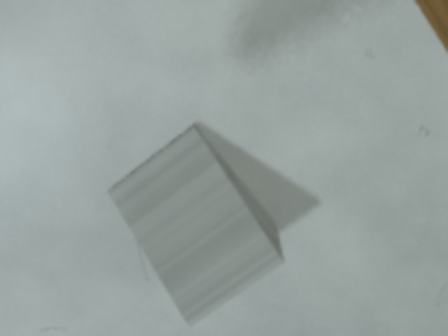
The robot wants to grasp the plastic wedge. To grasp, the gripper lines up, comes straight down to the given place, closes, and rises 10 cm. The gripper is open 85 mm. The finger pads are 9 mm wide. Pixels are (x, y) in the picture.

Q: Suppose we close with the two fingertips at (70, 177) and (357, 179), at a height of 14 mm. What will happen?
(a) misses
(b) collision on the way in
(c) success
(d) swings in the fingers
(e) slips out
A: e
